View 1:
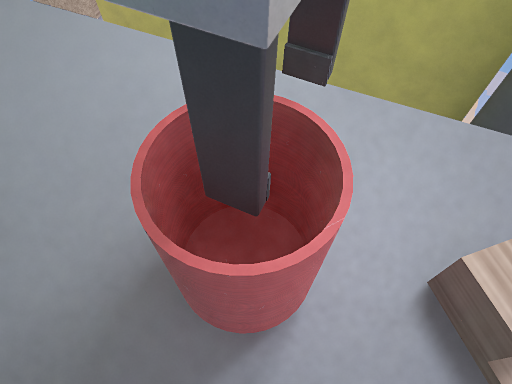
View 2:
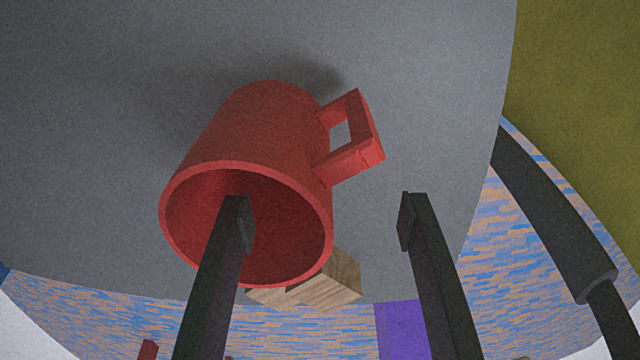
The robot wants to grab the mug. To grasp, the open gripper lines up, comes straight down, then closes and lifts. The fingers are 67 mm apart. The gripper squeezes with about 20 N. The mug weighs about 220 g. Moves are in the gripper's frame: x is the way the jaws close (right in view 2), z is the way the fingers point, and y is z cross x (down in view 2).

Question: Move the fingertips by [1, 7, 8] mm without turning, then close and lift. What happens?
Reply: It's held firmly, and lifts cleanly.

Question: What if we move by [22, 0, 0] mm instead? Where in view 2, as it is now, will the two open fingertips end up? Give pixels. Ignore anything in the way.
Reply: [301, 211] and [444, 207]

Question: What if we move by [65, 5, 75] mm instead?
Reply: [372, 139] and [464, 140]

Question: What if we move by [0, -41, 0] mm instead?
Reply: [237, 130] and [412, 127]

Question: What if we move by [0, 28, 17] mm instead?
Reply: [266, 228] and [386, 227]
